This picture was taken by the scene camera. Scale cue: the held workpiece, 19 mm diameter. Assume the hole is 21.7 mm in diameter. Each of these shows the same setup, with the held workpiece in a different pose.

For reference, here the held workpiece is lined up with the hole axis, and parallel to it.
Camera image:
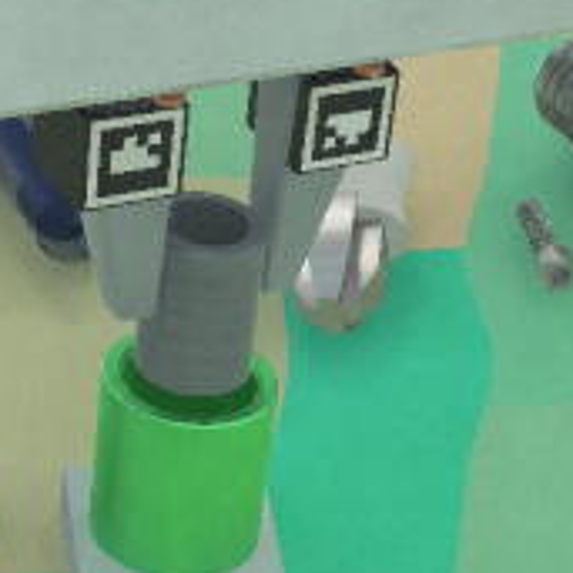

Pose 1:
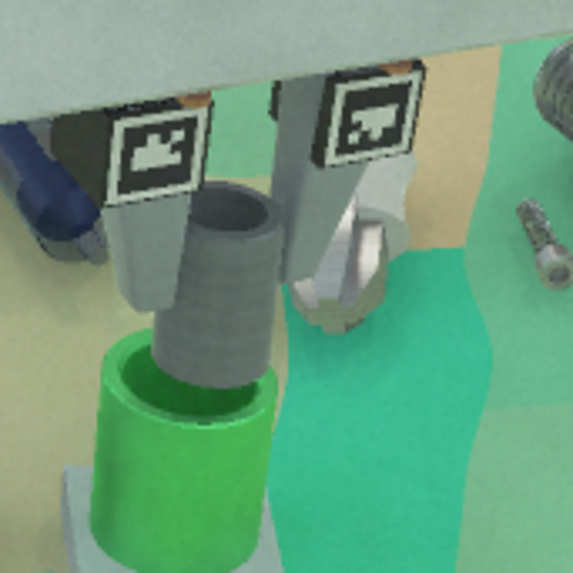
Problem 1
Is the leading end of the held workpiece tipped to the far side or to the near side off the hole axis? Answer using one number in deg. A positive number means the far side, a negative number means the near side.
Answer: -3
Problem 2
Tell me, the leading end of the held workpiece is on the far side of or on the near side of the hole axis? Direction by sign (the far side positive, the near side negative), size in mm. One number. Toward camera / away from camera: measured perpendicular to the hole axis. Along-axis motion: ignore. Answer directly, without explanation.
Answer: -5.3
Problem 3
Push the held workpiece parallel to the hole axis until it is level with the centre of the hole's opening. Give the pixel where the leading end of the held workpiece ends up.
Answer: (206, 395)
